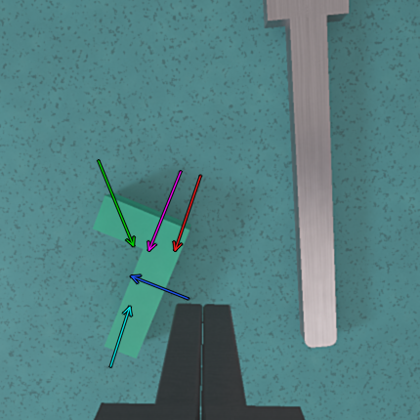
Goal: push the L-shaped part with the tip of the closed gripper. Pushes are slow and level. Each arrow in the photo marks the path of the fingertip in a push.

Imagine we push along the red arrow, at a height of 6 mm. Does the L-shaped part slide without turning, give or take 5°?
No.
